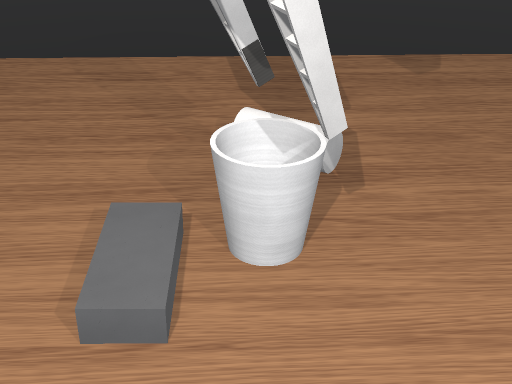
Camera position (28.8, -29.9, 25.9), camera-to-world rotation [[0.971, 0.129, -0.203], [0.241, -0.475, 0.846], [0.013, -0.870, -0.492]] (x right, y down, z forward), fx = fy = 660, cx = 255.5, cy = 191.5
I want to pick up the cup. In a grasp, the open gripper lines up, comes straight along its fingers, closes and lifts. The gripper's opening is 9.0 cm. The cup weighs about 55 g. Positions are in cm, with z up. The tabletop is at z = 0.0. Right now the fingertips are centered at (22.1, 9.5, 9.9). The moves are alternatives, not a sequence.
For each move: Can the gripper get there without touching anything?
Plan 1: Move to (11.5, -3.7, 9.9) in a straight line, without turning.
Yes.
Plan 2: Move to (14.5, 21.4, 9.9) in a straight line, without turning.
Yes.
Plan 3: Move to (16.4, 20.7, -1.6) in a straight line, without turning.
No.
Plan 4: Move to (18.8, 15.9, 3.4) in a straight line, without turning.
No.
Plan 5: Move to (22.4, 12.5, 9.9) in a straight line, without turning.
Yes.
